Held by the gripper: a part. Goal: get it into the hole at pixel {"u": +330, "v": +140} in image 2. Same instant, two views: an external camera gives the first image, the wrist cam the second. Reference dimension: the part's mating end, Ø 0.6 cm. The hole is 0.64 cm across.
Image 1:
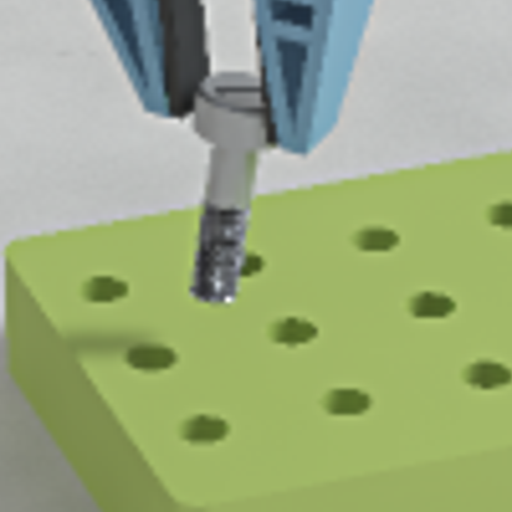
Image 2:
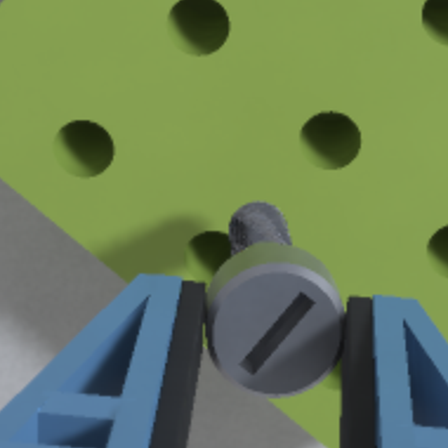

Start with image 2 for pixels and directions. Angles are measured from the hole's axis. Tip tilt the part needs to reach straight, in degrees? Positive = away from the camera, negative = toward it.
-7°
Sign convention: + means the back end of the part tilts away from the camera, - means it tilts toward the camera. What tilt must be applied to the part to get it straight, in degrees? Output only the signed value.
+7
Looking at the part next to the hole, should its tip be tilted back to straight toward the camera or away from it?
Its tip should be tilted back toward the camera.
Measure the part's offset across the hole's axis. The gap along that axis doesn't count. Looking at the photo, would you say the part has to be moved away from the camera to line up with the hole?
No
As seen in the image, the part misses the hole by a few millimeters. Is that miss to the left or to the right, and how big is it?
To the left, 7 mm
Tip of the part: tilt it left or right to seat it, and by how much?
Right by 6°
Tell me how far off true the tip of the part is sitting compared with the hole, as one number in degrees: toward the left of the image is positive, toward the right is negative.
6°
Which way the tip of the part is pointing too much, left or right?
It points too much to the left.
